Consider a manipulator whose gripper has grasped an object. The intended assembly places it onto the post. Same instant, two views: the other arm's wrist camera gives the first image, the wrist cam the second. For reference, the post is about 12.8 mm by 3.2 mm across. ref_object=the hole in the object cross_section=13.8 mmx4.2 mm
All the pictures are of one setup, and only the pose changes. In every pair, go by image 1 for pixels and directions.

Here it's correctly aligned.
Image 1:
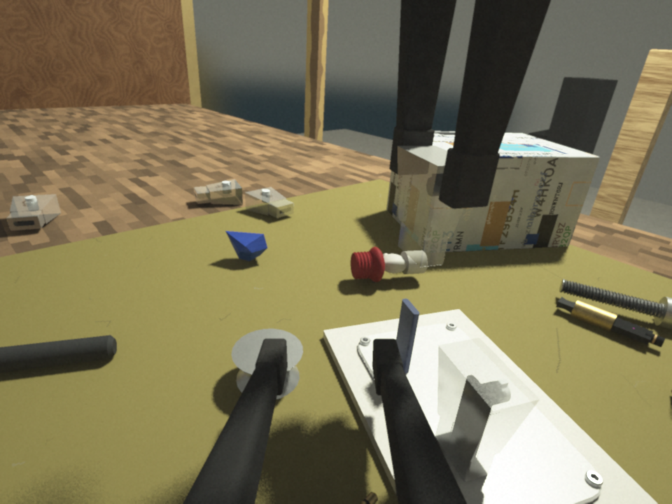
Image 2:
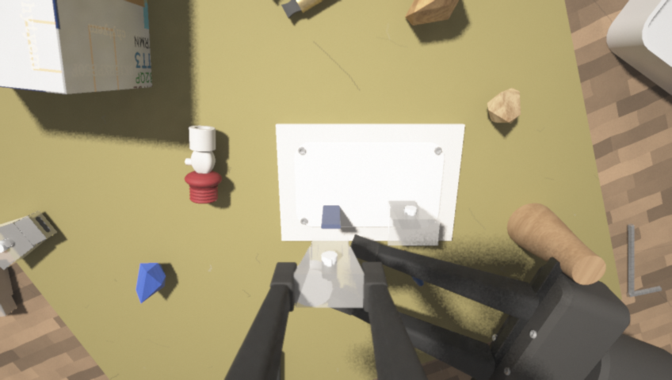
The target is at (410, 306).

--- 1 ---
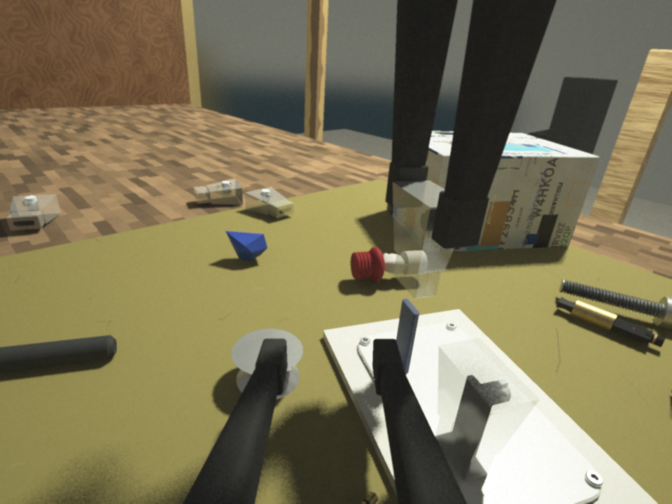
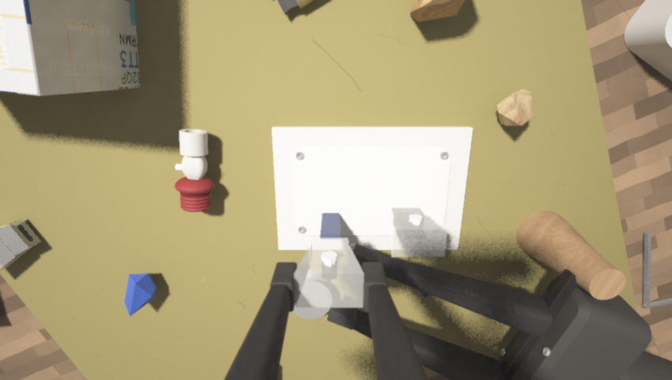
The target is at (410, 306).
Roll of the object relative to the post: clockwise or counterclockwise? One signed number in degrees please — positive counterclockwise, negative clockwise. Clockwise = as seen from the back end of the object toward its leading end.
0
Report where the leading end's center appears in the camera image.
(414, 285)
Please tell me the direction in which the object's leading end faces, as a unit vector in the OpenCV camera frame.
[-0.06, 0.89, 0.45]

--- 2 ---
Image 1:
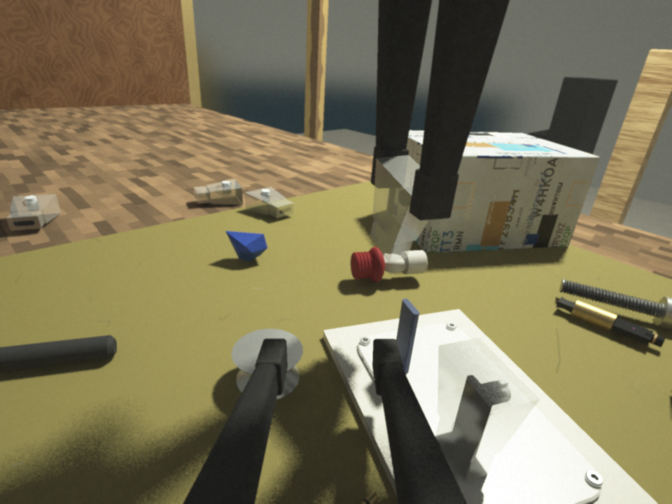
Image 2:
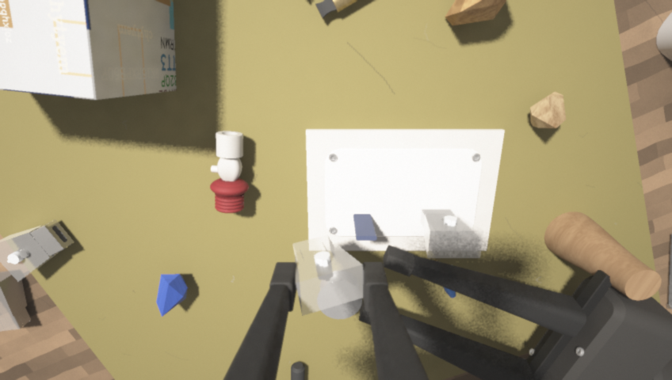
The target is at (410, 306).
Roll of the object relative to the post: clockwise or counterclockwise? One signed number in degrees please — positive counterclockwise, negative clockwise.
7
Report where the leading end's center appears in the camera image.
(387, 247)
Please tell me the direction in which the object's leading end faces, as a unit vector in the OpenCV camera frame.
[-0.15, 0.74, 0.66]

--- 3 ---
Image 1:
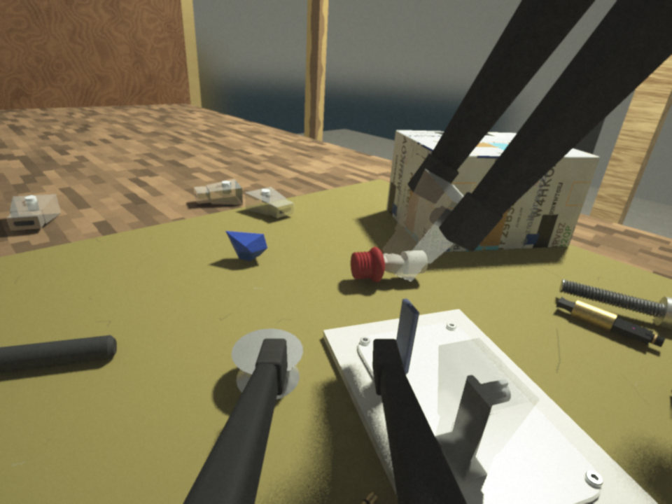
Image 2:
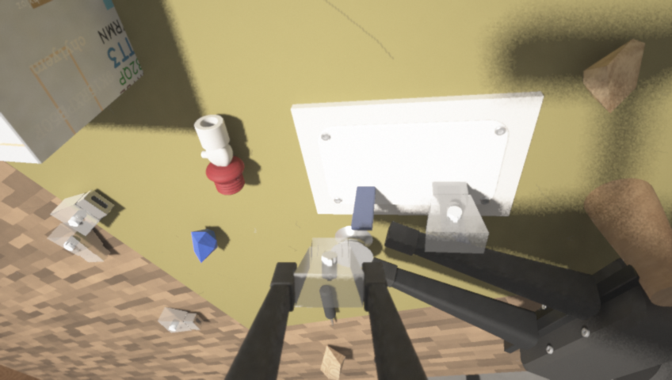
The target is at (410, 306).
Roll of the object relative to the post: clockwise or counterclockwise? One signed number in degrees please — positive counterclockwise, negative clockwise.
-6
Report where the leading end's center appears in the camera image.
(396, 265)
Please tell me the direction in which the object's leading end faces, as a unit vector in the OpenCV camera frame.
[-0.51, 0.75, 0.43]

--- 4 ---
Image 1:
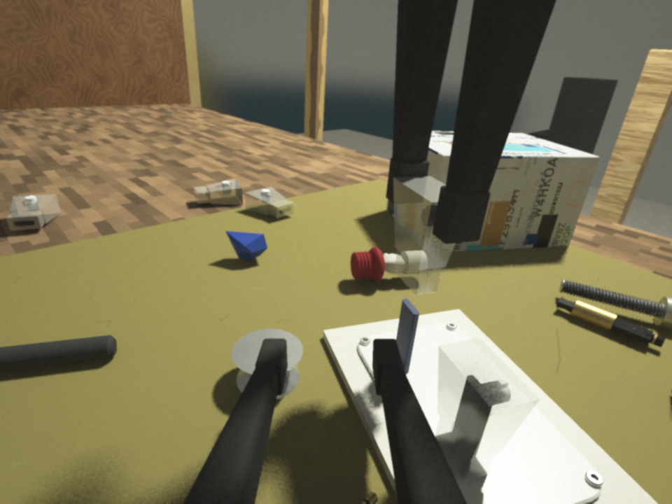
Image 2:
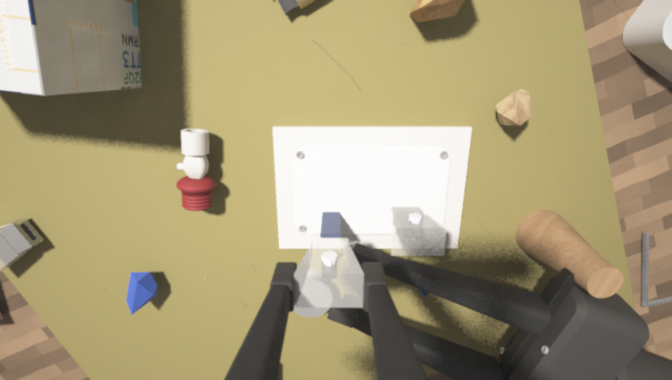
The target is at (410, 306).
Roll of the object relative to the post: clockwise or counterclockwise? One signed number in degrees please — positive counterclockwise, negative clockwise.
0
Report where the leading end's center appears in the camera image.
(414, 281)
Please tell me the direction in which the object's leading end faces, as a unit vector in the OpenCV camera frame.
[-0.06, 0.89, 0.45]
